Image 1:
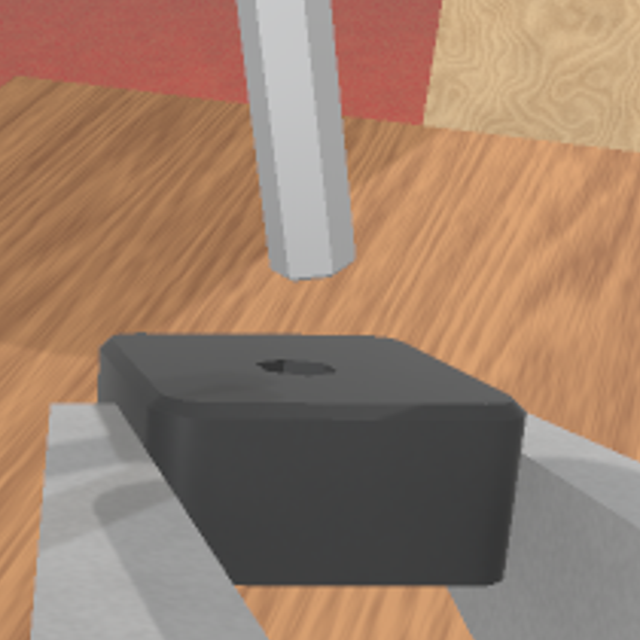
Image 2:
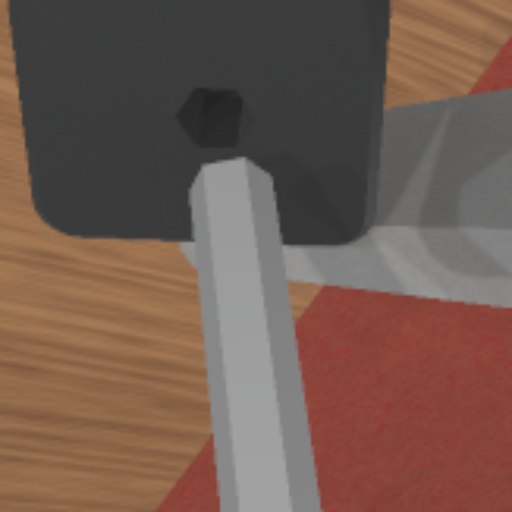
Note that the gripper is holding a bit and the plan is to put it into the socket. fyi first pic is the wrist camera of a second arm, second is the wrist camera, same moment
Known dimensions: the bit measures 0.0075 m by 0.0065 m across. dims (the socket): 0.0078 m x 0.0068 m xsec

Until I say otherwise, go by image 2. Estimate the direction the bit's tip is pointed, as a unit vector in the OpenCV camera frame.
[-0.16, -0.77, 0.61]
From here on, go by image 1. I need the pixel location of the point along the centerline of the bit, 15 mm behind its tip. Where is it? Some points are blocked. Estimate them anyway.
(294, 106)
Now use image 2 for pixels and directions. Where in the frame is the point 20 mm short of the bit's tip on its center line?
(253, 372)
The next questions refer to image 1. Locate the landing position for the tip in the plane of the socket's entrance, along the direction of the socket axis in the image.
(303, 372)
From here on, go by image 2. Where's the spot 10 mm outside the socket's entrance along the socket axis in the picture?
(206, 181)
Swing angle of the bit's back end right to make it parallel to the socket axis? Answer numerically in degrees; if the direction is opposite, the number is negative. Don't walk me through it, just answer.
-11.4
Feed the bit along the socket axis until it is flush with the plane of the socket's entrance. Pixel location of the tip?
(238, 119)
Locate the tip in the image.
(230, 179)
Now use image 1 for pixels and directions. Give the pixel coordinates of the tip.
(313, 268)
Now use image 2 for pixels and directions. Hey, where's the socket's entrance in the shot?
(215, 118)
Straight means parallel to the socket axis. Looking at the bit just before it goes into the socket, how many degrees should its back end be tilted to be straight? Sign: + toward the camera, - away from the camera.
+13.2°
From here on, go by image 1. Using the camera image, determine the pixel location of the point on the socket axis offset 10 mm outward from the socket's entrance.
(306, 261)
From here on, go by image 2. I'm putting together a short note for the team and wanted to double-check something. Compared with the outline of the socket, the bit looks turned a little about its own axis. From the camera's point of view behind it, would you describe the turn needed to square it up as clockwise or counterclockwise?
Clockwise
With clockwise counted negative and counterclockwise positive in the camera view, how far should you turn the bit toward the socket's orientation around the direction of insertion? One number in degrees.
-10.4°
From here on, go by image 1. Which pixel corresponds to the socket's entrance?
(296, 367)
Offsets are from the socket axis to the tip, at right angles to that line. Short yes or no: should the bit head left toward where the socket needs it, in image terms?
Yes
